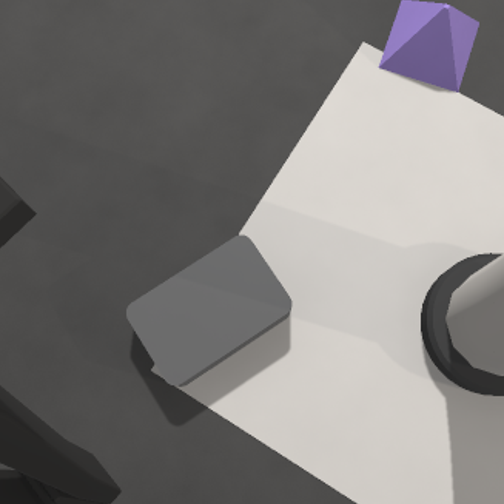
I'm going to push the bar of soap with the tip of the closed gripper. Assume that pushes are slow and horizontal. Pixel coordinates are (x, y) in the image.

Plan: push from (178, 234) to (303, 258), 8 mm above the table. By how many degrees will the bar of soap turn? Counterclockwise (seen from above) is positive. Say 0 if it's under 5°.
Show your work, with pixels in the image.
In the image, it goes mostly right.
The center of mass is at (211, 311).
The push's line passes above the center of mass.
Pushing right, above the center of mass, turns it clockwise.
Answer: -24
